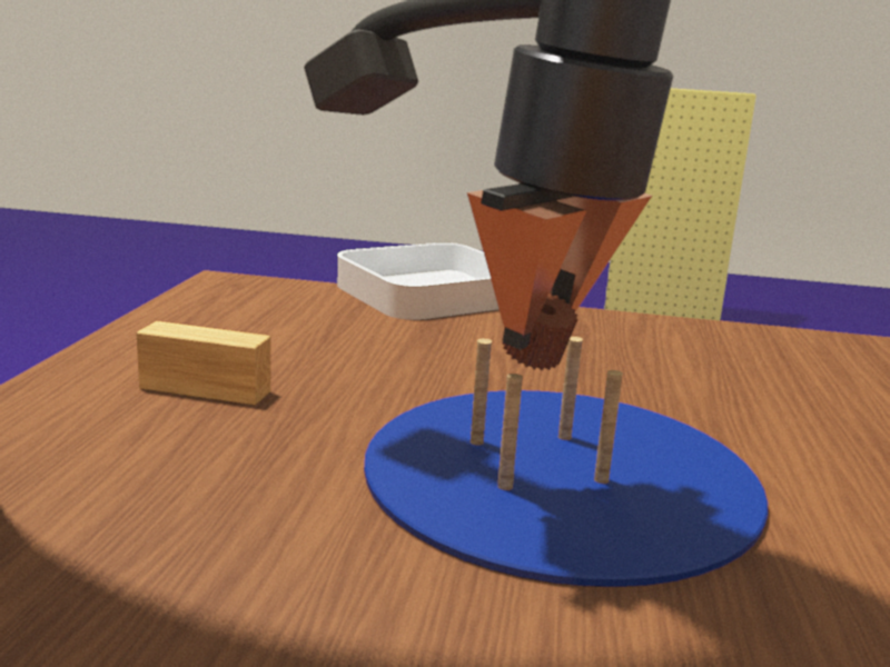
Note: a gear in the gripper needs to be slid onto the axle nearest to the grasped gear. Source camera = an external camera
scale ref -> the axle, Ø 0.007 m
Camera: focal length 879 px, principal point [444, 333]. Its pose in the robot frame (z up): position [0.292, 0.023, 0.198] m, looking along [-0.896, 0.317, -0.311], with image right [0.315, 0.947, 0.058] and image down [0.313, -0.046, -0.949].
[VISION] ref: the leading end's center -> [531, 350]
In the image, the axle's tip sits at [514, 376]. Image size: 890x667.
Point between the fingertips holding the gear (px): [536, 335]
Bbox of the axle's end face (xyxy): [507, 373, 522, 378]
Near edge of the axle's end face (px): [514, 378]
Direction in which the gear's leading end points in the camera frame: [-0.25, 0.79, 0.56]

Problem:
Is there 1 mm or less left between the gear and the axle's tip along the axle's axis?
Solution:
No
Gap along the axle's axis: 10.7 mm

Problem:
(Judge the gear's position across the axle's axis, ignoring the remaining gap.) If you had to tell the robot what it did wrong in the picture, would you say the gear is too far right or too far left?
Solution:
I'd say it's too far right.

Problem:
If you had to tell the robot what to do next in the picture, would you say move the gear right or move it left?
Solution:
I'd say move it left.

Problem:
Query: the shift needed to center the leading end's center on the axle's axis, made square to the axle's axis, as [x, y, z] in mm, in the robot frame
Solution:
[2.3, -8.1, 0.0]

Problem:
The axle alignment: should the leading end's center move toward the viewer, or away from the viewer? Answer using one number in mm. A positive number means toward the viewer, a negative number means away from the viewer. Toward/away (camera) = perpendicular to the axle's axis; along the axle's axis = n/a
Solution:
5.5

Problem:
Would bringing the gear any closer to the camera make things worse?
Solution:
No

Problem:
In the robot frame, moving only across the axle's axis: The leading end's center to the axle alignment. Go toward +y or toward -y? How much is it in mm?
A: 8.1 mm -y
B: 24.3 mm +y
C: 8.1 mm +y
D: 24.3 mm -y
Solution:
A

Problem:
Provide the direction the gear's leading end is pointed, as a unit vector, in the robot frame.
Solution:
[-0.34, -0.09, -0.94]

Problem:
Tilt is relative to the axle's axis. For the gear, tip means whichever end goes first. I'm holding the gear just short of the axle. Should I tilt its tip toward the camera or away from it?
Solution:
Toward the camera.
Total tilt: 20 degrees
